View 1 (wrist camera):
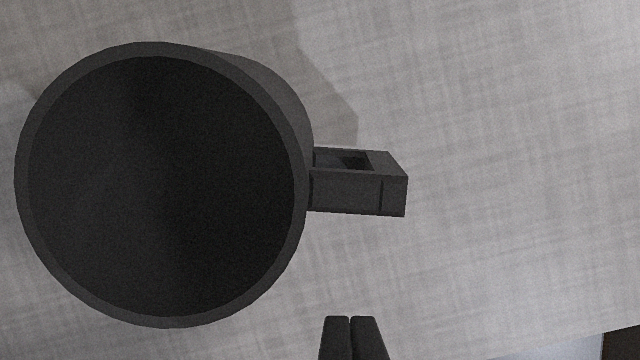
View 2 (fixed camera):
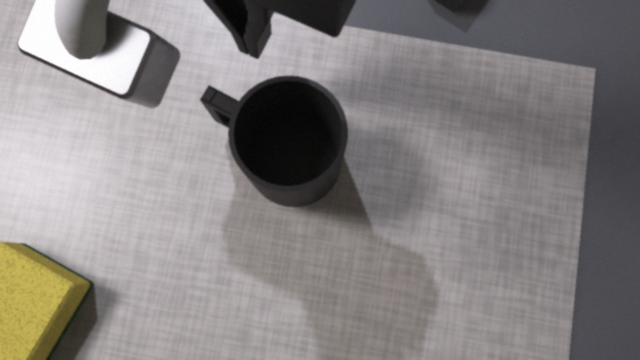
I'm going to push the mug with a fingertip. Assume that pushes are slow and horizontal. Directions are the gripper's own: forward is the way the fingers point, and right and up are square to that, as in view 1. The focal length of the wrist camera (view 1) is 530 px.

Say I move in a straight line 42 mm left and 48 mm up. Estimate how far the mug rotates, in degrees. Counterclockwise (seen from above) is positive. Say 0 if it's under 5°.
0

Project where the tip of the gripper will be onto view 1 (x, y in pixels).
(200, 190)

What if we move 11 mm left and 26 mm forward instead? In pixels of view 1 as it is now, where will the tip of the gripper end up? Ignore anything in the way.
(315, 311)

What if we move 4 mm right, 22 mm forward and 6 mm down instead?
(357, 334)
